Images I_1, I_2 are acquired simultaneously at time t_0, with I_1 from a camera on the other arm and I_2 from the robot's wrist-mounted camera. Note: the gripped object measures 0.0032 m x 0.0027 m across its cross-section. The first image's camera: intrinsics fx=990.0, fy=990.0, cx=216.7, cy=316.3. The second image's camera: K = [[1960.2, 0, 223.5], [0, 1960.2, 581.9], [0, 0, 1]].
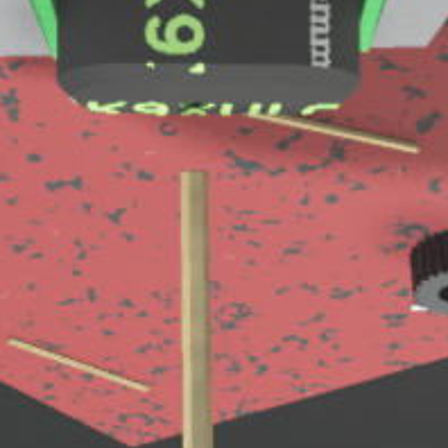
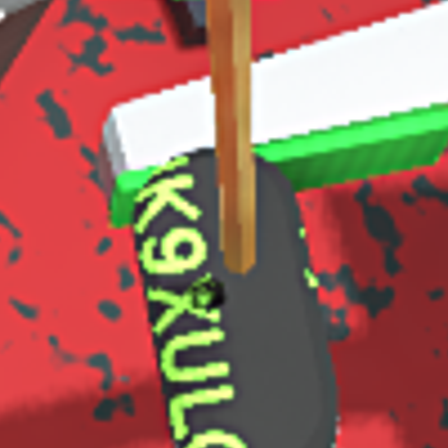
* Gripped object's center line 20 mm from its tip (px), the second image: x=235, y=173
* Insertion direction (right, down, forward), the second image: [0.02, 0.18, 0.98]
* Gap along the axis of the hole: 8.2 mm
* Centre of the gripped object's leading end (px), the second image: x=239, y=258
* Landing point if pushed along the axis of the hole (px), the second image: x=240, y=288
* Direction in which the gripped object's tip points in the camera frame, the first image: [-0.01, -1.00, 0.04]
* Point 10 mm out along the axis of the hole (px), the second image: x=204, y=258
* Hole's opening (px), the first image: x=192, y=105
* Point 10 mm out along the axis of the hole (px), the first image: x=193, y=192
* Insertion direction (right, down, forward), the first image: [-0.01, -1.00, 0.04]

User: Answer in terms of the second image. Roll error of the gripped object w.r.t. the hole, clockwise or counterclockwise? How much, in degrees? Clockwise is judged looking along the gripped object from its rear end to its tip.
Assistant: Hard to tell from this view: probably between 7° clockwise and 24° counterclockwise. I'd look again from closer, or from another side.
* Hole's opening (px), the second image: x=207, y=294
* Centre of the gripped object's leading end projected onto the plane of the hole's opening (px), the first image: x=194, y=97

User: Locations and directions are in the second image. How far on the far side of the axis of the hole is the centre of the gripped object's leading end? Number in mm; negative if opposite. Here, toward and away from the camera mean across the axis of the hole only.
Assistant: 0.4
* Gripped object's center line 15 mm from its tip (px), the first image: x=196, y=306
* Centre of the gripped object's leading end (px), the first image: x=194, y=171
